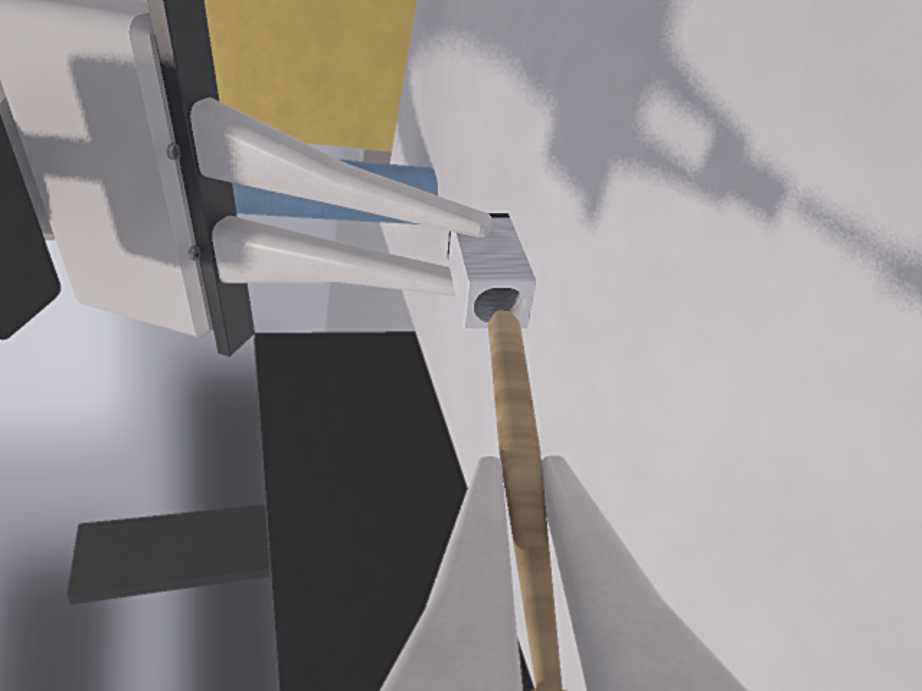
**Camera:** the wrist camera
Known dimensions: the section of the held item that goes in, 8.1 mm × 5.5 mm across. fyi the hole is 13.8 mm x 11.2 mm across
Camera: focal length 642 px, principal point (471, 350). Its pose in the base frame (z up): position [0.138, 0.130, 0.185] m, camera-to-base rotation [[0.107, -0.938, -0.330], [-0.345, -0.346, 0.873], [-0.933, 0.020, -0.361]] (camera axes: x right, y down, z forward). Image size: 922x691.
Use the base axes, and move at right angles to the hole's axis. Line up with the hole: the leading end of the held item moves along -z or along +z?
-z
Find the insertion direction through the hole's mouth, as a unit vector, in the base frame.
[0.30, 0.94, -0.16]
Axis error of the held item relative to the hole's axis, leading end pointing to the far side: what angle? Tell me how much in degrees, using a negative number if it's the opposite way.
2.0
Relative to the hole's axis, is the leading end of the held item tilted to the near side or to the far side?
far side
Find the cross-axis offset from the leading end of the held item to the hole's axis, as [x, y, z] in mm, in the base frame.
[-2.4, 0.6, -1.2]
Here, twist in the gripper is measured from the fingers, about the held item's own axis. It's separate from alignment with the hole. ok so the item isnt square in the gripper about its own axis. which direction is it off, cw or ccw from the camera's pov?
cw
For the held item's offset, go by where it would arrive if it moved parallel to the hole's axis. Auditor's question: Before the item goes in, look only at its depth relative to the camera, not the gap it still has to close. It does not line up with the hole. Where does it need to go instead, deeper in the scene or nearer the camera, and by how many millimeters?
Deeper in the scene, 2.8 mm
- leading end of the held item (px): (503, 316)
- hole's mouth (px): (499, 305)
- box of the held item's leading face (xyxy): [493, 310, 512, 321]
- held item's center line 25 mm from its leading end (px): (511, 380)
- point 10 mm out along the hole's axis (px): (506, 327)
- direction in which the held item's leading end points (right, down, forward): [-0.03, -0.61, 0.79]
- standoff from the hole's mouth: 8.6 mm
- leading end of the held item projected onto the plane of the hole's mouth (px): (497, 297)
